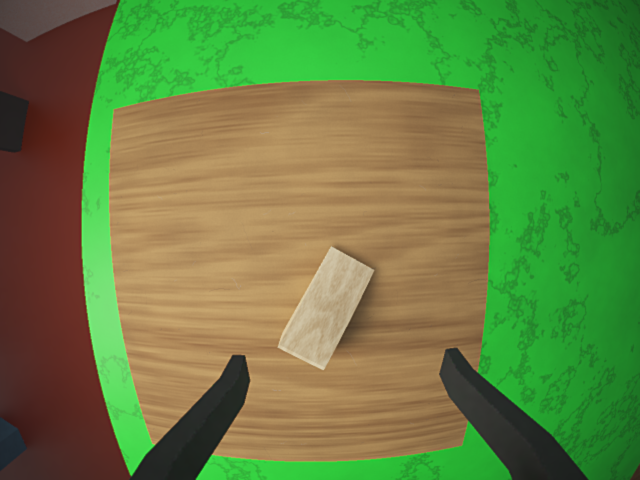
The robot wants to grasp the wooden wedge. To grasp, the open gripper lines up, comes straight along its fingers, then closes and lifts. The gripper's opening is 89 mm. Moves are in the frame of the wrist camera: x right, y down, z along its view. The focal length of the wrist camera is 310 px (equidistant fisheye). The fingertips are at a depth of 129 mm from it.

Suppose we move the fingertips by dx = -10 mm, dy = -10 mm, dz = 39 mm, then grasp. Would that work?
No

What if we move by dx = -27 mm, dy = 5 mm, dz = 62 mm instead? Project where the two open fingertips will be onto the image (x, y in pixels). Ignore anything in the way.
(228, 335) and (365, 336)

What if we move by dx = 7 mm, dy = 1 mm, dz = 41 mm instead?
(276, 343) and (428, 338)

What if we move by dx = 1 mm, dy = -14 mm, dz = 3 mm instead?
(249, 339) and (443, 333)
